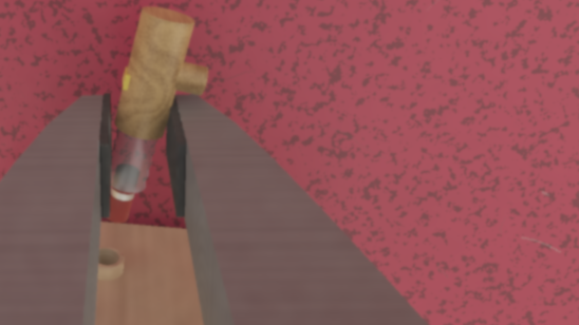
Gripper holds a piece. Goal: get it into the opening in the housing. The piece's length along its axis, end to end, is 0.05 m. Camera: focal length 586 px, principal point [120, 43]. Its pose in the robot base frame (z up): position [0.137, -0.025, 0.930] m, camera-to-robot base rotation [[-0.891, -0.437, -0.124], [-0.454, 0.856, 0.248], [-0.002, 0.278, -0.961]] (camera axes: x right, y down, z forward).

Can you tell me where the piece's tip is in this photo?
[116, 216]
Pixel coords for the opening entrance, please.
[106, 256]
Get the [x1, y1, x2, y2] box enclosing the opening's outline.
[93, 248, 119, 265]
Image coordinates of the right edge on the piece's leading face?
[127, 219]
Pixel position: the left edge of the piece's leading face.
[104, 213]
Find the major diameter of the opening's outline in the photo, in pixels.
26
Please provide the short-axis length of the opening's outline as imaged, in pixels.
16
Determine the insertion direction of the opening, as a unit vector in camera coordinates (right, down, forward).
[-0.10, 0.96, 0.28]
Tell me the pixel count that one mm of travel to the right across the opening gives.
4.2
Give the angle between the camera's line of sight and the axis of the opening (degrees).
53.9
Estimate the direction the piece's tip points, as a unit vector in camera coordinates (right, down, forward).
[-0.22, 0.94, 0.27]
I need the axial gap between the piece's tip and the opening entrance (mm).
10.2
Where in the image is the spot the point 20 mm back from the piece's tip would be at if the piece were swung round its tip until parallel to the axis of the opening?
[124, 138]
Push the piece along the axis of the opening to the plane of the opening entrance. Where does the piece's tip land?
[112, 253]
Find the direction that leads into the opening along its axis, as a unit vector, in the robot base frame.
[-0.37, 0.93, 0.00]
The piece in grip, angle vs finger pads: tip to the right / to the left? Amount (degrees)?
13.7° left
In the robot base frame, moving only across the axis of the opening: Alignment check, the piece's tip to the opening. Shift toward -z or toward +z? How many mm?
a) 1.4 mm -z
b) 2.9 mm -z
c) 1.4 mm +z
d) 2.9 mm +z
c
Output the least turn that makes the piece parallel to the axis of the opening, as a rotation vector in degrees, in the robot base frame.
[0, 0, 7]
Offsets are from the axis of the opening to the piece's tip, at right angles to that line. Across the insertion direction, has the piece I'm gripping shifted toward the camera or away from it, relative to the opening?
It has shifted away from the camera.
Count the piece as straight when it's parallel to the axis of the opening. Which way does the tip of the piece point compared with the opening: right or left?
Left
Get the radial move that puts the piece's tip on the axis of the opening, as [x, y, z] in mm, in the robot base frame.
[1.3, 0.5, 1.4]
